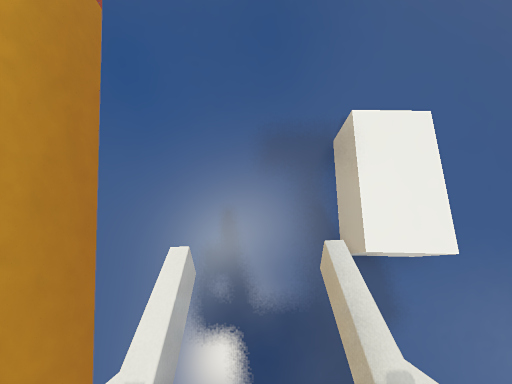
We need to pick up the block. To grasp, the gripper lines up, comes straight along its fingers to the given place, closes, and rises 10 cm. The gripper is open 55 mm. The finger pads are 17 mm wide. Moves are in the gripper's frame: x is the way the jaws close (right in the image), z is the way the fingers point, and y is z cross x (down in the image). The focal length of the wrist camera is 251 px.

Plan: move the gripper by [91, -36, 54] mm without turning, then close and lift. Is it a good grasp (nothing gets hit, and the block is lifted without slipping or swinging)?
No.
